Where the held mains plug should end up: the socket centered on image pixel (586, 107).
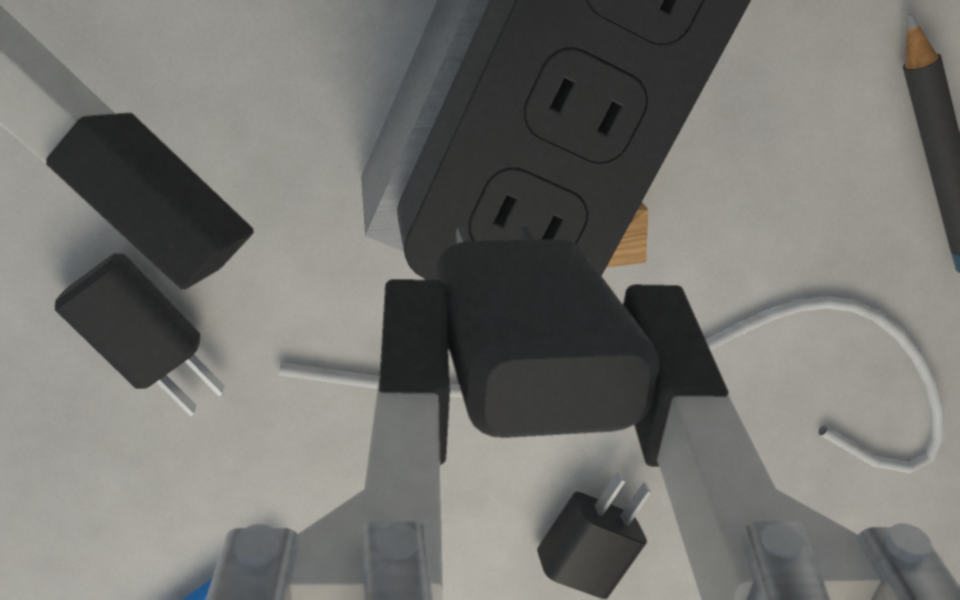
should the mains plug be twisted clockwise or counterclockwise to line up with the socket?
clockwise

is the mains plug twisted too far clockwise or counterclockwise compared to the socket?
counterclockwise

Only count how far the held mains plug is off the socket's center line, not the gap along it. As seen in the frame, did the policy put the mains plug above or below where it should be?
Below

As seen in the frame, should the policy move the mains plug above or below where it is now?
Above

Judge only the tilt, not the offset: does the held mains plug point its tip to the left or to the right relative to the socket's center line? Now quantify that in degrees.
2° left

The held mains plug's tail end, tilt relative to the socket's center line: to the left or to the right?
right

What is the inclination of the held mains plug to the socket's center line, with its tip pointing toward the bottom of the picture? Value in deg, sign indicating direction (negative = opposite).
-3

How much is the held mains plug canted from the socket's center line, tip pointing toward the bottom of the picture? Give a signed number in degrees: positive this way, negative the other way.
-3

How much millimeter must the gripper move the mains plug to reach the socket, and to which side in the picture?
26.9 mm to the right

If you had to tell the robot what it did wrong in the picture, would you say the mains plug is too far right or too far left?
I'd say it's too far left.

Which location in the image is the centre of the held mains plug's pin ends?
[491, 241]

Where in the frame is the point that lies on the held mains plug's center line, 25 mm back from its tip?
[516, 292]

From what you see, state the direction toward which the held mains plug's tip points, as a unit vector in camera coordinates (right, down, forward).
[-0.17, -0.42, 0.89]

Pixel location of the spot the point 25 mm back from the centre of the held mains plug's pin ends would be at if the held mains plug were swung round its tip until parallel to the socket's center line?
[513, 286]

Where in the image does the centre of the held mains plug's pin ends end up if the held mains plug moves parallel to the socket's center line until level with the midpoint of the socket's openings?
[470, 197]

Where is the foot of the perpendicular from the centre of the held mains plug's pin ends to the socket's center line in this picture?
[627, 136]

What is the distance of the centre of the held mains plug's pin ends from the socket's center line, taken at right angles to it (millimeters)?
33.7
